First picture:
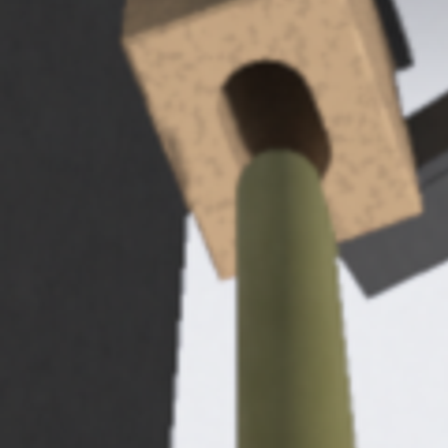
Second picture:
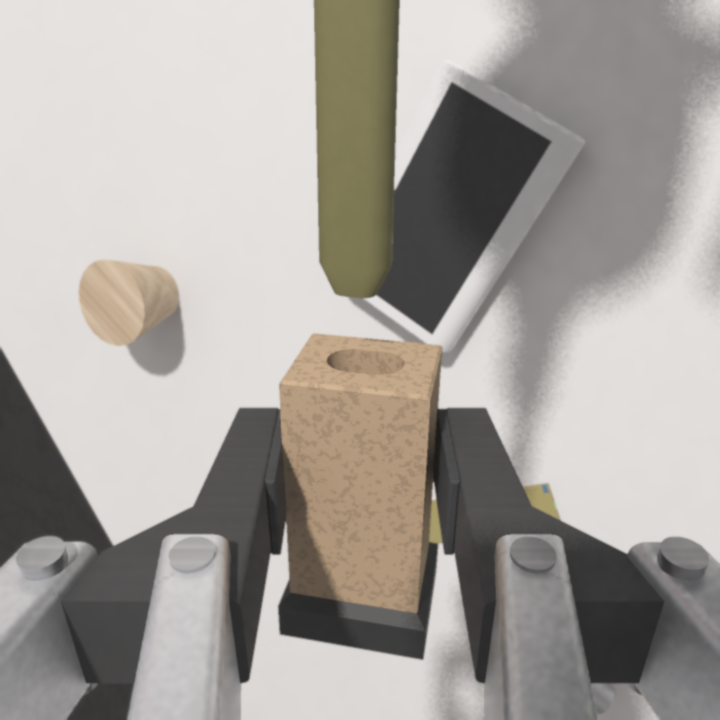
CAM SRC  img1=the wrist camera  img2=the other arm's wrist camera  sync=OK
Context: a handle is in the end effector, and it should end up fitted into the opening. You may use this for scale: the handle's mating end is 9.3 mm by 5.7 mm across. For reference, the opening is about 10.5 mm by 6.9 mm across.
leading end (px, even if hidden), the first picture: [284, 195]
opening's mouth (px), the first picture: [274, 129]
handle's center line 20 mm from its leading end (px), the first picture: [291, 311]
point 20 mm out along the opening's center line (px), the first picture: [279, 232]
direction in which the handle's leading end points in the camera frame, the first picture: [-0.01, -0.48, 0.87]
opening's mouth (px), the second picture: [365, 361]
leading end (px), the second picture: [355, 292]
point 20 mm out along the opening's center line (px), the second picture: [367, 213]
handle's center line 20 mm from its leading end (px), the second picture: [356, 129]
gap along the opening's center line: 9.7 mm
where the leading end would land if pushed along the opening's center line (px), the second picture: [355, 360]
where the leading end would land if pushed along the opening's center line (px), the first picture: [282, 147]
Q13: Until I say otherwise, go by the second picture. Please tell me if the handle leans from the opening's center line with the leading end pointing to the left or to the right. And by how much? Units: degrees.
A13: 0.0 deg
